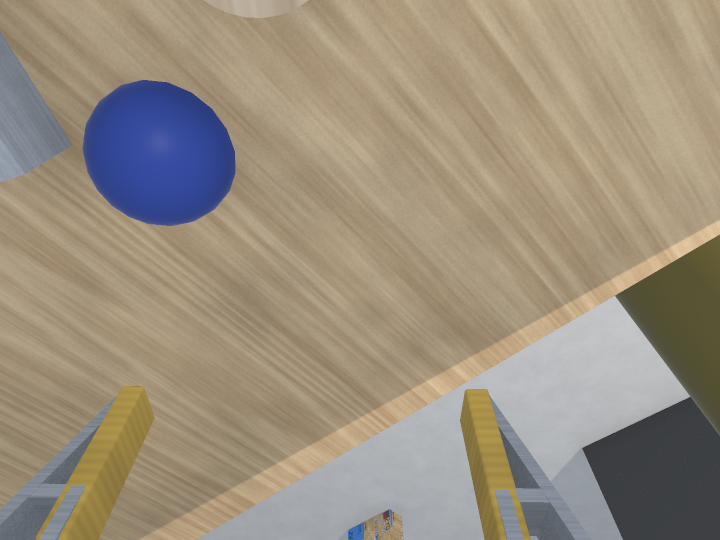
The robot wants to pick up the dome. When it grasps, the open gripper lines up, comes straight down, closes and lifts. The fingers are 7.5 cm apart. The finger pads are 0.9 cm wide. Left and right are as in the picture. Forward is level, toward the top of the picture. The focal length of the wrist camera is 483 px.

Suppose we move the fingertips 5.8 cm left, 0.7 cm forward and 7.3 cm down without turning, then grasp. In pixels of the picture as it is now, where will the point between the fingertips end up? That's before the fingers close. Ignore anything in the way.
(165, 233)

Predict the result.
A finger catches its edge, and pushes it aside.
